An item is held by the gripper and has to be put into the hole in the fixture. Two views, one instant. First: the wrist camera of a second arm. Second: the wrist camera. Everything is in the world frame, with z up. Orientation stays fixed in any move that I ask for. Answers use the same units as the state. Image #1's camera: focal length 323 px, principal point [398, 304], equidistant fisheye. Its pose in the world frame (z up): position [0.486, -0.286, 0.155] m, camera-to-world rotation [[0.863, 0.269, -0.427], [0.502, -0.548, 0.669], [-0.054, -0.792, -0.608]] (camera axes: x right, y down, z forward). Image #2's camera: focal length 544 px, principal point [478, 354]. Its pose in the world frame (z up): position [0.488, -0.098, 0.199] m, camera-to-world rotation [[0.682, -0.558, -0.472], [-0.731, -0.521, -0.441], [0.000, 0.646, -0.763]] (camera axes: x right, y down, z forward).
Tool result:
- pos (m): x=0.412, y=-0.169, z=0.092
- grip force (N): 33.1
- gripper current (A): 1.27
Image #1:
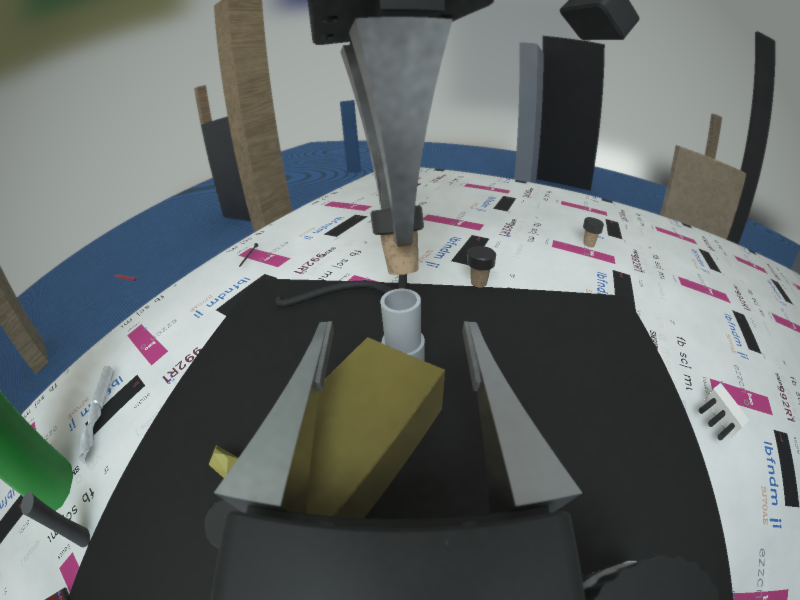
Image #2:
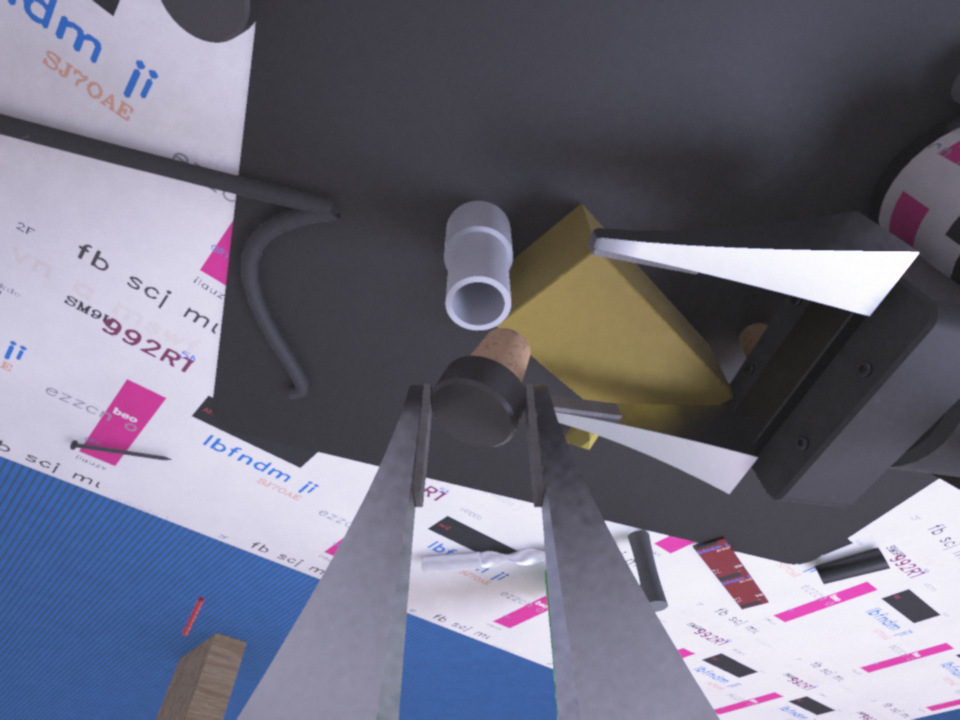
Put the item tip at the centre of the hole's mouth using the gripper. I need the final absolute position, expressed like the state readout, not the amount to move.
x=0.406, y=-0.163, z=0.069
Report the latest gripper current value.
1.27 A
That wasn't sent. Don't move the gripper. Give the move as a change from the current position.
x=0.000, y=0.000, z=0.000
